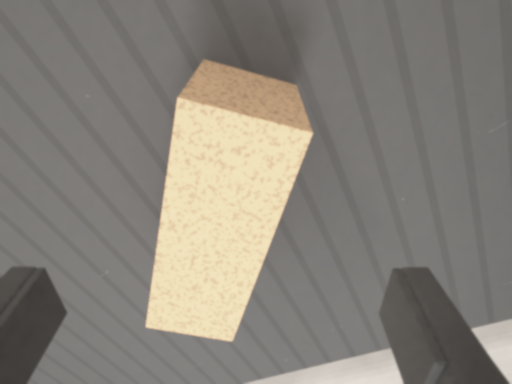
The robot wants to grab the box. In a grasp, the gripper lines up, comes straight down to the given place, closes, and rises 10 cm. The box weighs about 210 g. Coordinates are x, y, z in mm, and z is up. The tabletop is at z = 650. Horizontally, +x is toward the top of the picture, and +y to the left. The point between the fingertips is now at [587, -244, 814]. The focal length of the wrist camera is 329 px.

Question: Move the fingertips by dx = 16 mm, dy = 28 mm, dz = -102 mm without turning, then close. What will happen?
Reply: A finger hits the box on the way in.

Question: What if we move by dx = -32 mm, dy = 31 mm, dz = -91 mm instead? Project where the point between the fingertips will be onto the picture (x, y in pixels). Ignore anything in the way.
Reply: [183, 196]

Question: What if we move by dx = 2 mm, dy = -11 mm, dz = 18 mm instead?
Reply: [266, 354]

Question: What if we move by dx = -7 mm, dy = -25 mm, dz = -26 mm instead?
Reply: [305, 243]

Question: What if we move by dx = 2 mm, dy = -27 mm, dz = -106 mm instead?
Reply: [292, 125]
